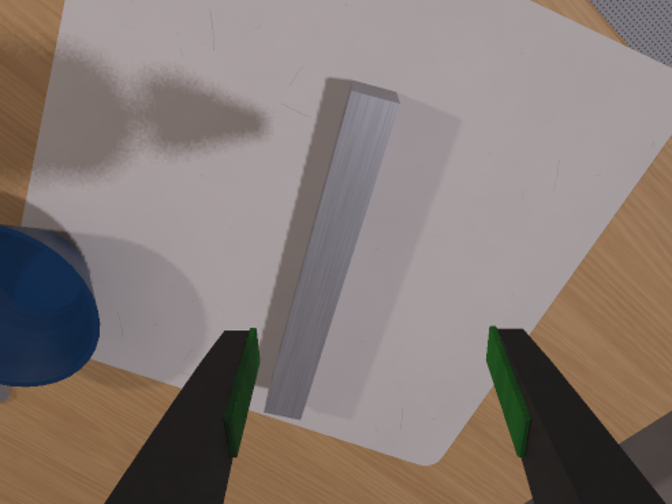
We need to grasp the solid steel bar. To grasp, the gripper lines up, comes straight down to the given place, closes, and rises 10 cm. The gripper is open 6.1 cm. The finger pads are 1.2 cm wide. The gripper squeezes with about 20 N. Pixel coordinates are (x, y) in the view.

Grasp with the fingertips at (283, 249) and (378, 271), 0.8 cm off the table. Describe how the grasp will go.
It's held firmly, and lifts cleanly.
